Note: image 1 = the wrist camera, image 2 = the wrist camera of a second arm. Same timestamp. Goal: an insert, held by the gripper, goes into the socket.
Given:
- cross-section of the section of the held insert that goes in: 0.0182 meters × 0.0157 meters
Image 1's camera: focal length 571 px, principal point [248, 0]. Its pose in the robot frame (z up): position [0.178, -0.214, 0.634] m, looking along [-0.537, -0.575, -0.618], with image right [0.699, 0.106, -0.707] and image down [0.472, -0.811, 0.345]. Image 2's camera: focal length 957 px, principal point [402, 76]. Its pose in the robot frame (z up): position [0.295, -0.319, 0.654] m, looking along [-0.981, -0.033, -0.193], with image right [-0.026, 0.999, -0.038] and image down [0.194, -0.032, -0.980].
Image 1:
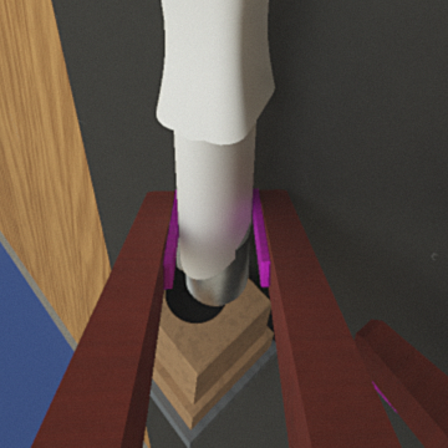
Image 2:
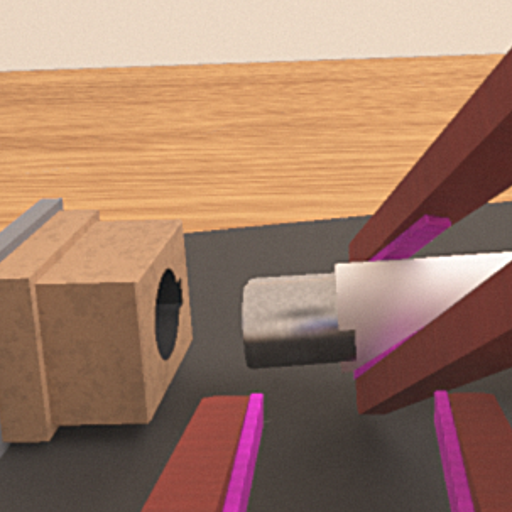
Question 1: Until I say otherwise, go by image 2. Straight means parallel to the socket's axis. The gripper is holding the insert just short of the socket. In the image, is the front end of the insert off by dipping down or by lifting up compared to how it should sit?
down

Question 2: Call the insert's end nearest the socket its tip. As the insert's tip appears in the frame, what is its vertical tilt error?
Tip tilted down

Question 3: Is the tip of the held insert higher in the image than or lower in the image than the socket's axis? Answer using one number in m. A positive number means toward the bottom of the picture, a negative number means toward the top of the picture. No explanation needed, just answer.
0.0026

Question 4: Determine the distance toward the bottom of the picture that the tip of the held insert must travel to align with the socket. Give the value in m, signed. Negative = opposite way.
-0.0026

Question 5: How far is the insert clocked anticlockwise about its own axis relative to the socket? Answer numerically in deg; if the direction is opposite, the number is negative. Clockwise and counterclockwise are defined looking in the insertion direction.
21

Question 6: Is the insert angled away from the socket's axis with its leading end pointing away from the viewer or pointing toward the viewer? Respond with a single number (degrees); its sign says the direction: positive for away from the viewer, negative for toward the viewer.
-6

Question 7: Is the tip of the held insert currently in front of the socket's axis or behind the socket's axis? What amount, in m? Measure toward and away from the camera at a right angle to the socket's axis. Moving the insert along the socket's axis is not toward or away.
in front, 0.0064 m
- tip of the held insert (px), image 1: [216, 277]
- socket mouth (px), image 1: [196, 290]
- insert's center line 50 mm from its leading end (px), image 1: [217, 131]
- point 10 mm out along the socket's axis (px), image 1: [198, 271]
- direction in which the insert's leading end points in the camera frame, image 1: [-0.03, 0.86, 0.51]
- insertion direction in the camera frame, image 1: [-0.11, 0.81, 0.57]
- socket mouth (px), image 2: [167, 313]
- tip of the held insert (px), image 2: [246, 326]
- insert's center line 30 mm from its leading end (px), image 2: [405, 314]
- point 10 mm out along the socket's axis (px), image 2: [218, 312]
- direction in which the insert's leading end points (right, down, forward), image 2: [-1.00, 0.05, -0.07]
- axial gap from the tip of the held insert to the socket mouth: 0.0170 m
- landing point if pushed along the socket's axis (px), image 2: [157, 328]
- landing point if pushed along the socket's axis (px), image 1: [212, 310]

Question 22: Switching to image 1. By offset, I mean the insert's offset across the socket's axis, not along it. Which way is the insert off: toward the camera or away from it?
Toward the camera, 4.9 mm.

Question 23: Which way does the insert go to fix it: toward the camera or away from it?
Away from the camera, 4.9 mm.

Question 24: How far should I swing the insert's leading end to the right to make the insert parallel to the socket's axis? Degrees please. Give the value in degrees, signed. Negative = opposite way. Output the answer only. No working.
-5
